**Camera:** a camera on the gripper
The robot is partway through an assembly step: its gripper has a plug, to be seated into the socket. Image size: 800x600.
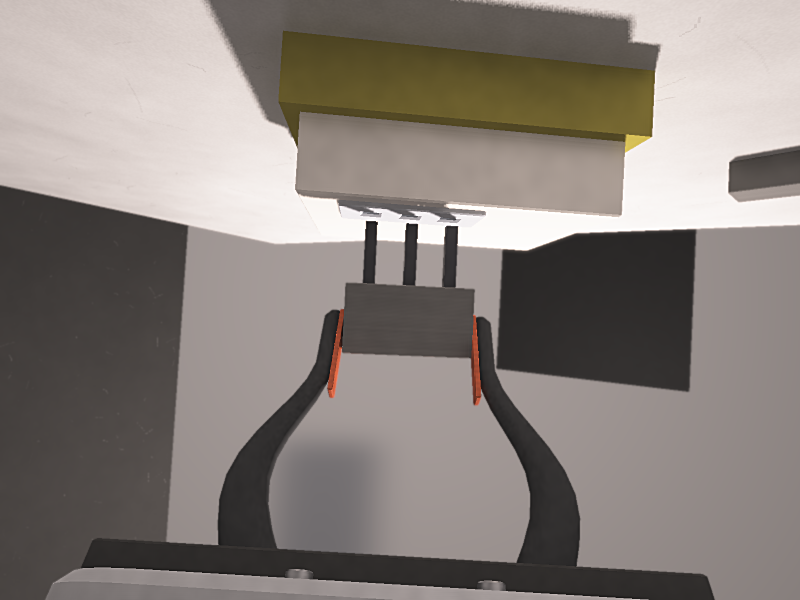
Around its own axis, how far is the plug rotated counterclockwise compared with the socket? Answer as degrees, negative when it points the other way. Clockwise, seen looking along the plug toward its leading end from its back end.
1
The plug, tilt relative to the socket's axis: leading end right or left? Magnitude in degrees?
left, 1°
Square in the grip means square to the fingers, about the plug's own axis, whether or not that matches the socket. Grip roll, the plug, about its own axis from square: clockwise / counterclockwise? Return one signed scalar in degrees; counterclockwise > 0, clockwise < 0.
-5
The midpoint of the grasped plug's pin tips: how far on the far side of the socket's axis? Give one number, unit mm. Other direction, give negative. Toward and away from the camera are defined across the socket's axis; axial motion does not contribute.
-2.3
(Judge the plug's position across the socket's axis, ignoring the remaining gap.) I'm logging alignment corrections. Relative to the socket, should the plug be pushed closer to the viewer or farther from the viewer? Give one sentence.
It should be pushed farther from the viewer.
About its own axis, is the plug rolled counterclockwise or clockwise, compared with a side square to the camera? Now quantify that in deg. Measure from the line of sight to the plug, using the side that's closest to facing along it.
clockwise, 5°
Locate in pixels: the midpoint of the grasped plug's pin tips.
(411, 224)
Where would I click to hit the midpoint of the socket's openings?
(410, 217)
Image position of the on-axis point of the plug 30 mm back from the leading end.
(407, 324)
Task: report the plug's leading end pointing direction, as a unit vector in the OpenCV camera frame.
[0.05, -1.00, 0.01]
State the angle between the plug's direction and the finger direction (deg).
38°
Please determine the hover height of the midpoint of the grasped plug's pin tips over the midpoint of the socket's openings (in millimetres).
2.5 mm
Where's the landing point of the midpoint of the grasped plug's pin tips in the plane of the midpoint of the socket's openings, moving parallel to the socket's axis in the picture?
(412, 216)
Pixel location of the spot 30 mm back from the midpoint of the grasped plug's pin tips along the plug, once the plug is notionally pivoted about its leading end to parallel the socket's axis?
(406, 324)
